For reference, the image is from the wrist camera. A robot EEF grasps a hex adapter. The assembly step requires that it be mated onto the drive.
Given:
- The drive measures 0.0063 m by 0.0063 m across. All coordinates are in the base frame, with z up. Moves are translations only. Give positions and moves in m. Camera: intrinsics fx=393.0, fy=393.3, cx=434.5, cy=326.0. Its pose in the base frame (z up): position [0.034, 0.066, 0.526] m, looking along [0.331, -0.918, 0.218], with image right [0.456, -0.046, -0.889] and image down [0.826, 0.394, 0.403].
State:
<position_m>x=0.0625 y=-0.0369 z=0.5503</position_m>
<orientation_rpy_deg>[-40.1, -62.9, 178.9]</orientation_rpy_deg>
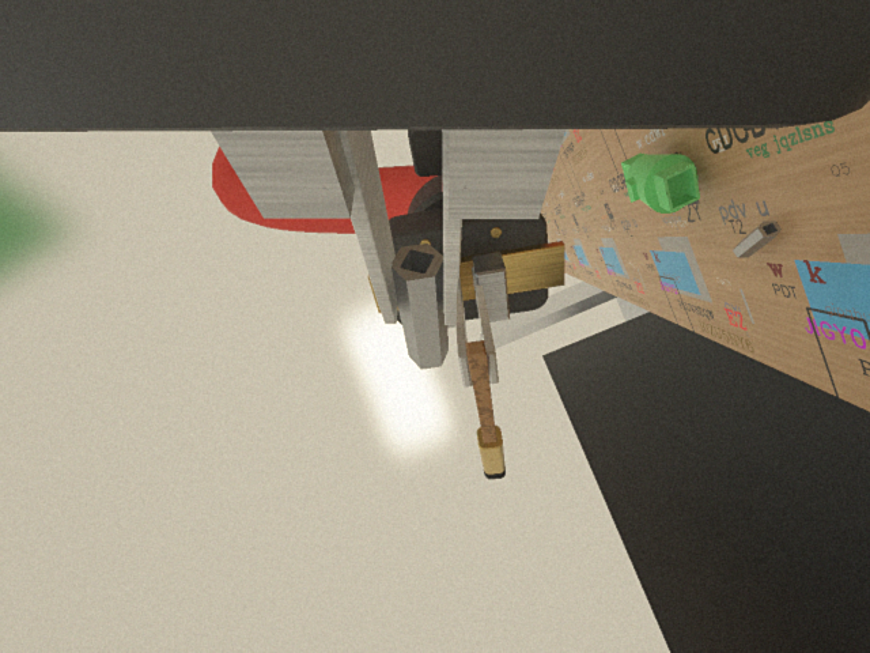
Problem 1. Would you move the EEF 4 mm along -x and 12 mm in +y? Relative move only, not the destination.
x=-0.0040 y=0.0120 z=0.0000
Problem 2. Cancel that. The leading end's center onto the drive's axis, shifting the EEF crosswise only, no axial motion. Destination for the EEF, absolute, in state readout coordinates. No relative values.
x=0.0670 y=-0.0373 z=0.5353
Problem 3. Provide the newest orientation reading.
[-40.1, -62.9, 178.9]
